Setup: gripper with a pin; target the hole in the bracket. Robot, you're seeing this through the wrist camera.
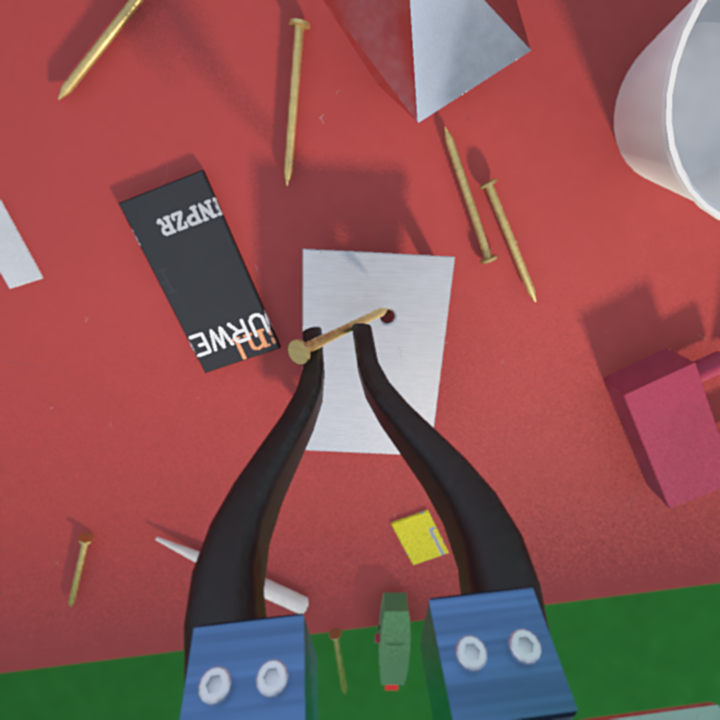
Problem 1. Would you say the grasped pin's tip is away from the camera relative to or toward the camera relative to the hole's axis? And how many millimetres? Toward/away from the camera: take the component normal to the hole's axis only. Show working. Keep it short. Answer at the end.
Tip at [387, 308], hole at [387, 317]
Gap along the axis ≈ 6.6 mm
Pushed straight in, it lands at [386, 304]
Its miss has a component of 12.8 px toward the camera
Scale that way ≈ 2.59 px/mm
Offset = 12.8 / 2.59 = 4.9 mm
Answer: toward, 4.9 mm
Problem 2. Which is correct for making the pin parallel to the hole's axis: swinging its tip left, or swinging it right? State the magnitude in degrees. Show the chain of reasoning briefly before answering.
Tip at [387, 308]
50 mm back along its center line: [299, 351]
If it were straight, that would be at [397, 358]
The difference has a component of 97.2 px left
At about 3.78 px/mm, that's 97.2 / 3.78 = 25.7 mm
Its tail end leans asin(25.7 / 50) = 31° that way, so its tip points right
Answer: left, 31°
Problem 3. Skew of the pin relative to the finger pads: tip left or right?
right
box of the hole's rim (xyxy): [379, 309, 395, 324]
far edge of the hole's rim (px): [388, 324]
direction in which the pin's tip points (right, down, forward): [0.52, -0.32, 0.79]
